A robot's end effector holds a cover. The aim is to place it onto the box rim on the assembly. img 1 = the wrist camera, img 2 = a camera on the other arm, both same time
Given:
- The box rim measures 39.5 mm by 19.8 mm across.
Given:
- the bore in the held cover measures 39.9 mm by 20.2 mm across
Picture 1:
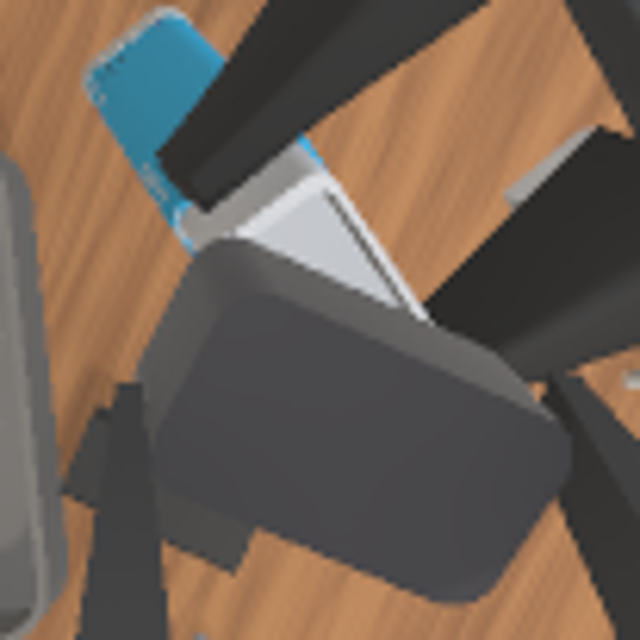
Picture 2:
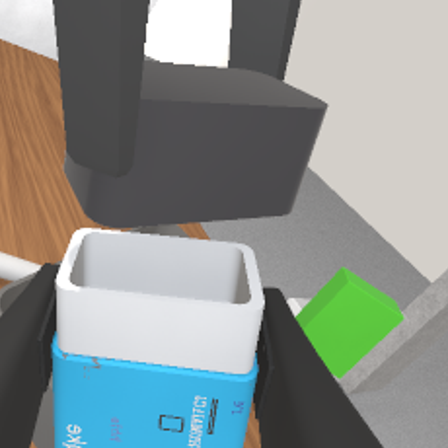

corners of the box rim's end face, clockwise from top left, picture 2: x=76, y=226, x=252, y=244, x=267, y=312, x=52, y=288
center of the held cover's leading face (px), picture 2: x=178, y=187
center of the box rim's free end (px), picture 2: x=160, y=264
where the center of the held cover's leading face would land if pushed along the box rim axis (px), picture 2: x=173, y=246

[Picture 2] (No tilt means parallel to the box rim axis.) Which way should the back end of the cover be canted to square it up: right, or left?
It should be canted left.

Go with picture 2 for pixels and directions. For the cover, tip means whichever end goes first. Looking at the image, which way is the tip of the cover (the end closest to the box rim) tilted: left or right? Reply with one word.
left
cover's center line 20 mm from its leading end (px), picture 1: x=356, y=447
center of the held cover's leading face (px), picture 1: x=321, y=383
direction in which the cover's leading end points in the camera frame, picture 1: [-0.01, -0.41, 0.91]
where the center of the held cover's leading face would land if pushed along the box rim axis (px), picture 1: x=289, y=337
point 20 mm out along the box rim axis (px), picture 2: x=167, y=177
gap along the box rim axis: 0.0145 m
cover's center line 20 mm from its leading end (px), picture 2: x=200, y=95
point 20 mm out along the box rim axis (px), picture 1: x=389, y=385

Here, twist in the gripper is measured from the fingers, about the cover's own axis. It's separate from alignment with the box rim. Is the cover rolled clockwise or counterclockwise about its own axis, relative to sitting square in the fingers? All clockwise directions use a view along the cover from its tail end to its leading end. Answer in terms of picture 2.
clockwise

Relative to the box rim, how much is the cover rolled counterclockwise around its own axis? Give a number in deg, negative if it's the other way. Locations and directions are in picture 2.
28

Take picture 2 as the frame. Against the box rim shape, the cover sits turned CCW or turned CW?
CCW

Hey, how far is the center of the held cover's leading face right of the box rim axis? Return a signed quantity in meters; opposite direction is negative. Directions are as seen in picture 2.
0.0024

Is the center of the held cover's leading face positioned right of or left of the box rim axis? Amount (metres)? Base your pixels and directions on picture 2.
right, 0.0024 m

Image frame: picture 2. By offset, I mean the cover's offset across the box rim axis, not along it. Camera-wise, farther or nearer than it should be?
Farther

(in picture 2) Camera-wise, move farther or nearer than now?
Nearer
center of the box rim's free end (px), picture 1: x=338, y=321

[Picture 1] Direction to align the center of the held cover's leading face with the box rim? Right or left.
right

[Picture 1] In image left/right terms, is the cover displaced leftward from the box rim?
Yes

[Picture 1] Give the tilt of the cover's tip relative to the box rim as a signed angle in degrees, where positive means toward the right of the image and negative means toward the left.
+6°

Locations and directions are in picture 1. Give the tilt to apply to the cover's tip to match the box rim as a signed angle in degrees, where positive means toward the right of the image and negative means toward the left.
-6°
